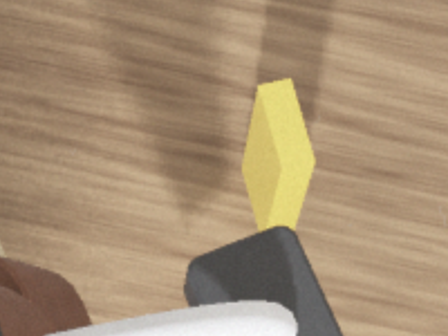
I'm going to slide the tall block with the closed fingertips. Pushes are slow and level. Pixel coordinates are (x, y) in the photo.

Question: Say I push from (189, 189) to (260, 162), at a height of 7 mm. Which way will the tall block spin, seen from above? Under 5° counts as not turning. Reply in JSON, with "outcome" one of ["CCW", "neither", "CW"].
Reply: {"outcome": "CW"}
